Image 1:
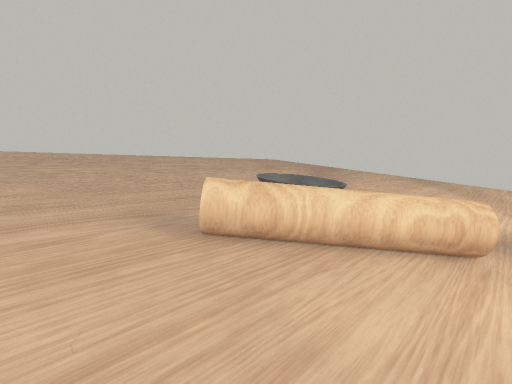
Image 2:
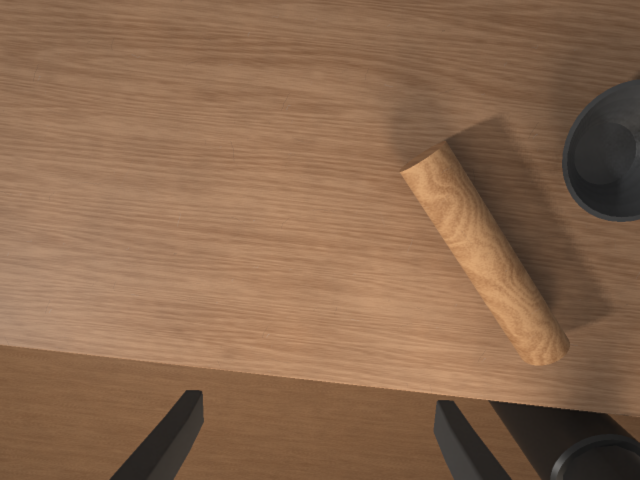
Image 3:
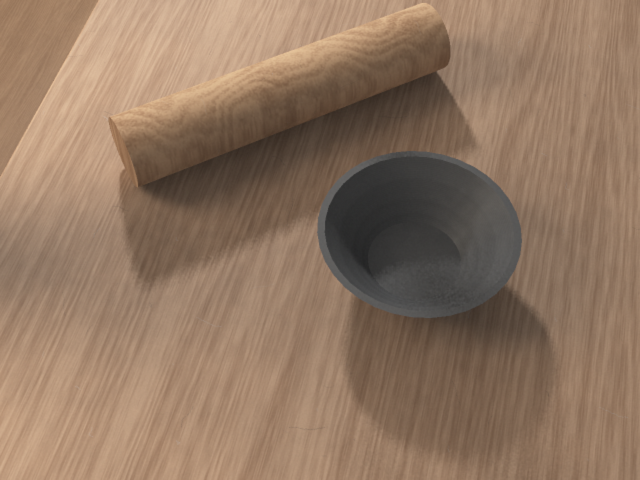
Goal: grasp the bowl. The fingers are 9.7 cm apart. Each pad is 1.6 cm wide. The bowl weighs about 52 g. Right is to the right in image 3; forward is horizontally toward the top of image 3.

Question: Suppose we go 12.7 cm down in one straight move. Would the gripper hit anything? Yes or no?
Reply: No
